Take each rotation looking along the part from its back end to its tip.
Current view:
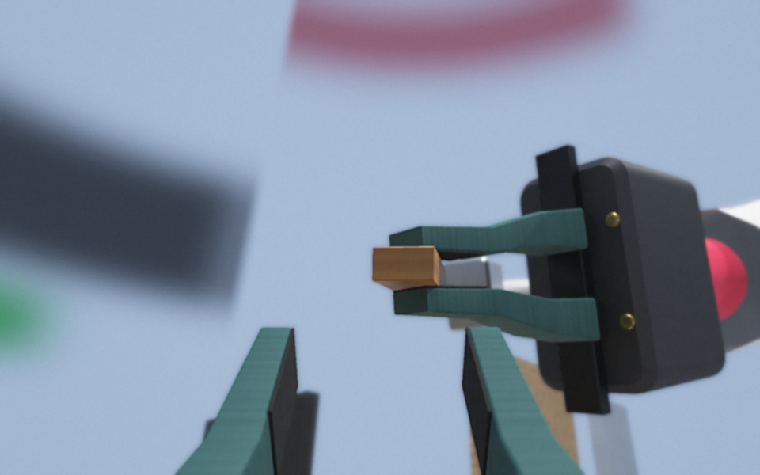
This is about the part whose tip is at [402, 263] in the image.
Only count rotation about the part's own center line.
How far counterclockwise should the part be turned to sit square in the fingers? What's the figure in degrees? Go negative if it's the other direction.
-5
